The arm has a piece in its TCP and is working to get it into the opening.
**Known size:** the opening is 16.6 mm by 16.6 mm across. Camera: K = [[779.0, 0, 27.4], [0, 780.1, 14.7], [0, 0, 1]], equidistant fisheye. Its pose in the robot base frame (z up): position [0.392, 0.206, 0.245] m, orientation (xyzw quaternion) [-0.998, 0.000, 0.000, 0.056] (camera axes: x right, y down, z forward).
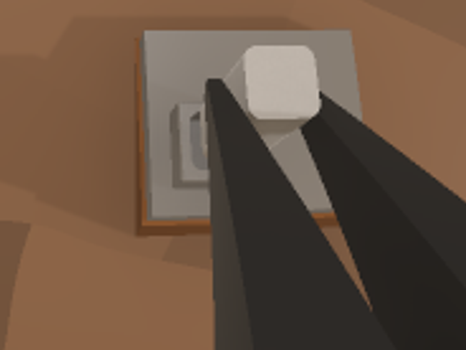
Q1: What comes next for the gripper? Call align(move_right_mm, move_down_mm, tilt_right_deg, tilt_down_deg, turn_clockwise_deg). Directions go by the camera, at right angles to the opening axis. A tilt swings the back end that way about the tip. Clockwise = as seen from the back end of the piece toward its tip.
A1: align(-0.3, 0.0, 0, 0, 0)
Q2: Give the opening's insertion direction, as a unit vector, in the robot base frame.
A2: [0.00, -0.26, -0.97]
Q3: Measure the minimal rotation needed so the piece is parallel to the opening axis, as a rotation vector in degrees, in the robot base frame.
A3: [0, 0, 0]
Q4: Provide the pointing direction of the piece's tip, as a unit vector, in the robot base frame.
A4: [0.00, -0.26, -0.97]
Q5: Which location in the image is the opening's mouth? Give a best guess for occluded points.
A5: (219, 140)
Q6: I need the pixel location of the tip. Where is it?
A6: (230, 131)
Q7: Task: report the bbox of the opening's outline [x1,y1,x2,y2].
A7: [188, 110, 250, 170]
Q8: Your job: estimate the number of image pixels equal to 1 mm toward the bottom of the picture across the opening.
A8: 3.5
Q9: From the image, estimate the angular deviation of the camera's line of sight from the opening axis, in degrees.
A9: 19
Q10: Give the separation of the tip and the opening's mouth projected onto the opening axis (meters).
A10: 0.011
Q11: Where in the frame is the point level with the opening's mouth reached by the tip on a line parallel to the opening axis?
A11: (220, 140)
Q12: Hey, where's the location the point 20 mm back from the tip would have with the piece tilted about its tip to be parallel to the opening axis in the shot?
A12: (251, 111)
